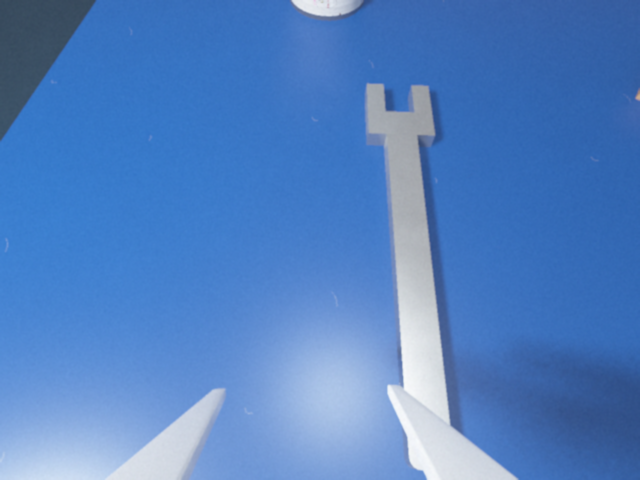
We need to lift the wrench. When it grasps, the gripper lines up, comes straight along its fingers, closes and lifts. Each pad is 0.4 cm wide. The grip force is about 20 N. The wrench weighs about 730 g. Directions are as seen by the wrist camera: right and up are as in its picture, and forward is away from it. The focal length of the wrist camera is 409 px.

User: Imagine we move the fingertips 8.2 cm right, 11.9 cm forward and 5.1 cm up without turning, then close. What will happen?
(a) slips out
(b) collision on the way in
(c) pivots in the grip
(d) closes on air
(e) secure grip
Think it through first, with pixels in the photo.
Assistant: Open fingertips: [400, 240] and [486, 239]
Their height above the table: 2.1 cm
Way in: clear.
Between the pads: nothing. They close 0.8 cm short of it.
Answer: d

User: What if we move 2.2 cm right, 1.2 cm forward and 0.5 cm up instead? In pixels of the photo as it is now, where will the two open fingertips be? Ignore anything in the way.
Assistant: [293, 367] and [441, 364]

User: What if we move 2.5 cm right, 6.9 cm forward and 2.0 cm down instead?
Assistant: [307, 381] and [415, 379]

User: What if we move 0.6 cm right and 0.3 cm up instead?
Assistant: [242, 385] and [404, 381]

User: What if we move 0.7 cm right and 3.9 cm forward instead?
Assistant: [262, 359] and [388, 357]
